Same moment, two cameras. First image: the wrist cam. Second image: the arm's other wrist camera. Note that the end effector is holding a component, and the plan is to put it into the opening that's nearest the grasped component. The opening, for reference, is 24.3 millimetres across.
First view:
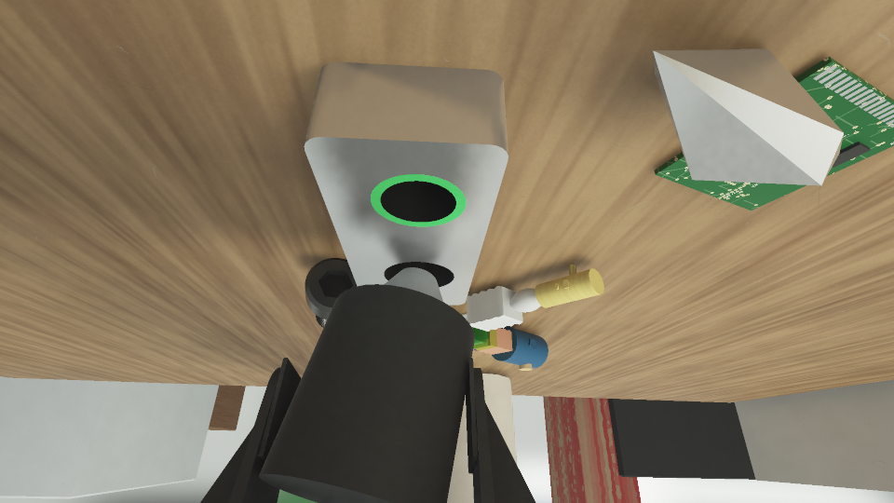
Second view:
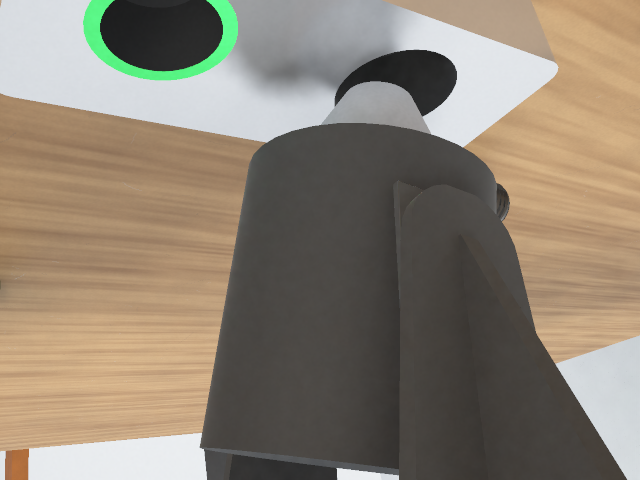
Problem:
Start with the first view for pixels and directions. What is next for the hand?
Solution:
Swing the component's tail end 11 degrees to the right and 13 degrees away from the viewer, pivoting on its leading end. Move the component 5 mm away from the viewer. Then guide it straight in.
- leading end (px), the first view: (417, 279)
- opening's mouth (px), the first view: (419, 276)
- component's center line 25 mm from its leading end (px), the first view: (397, 347)
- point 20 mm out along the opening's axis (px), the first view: (416, 333)
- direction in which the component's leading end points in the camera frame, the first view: [0.20, -0.76, 0.62]
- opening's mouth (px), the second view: (395, 92)
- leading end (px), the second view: (378, 101)
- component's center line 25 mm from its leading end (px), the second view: (366, 223)
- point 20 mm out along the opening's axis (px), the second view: (420, 181)
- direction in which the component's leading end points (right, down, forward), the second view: [0.12, -0.93, 0.35]
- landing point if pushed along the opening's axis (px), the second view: (374, 88)
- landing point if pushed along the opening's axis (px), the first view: (418, 270)
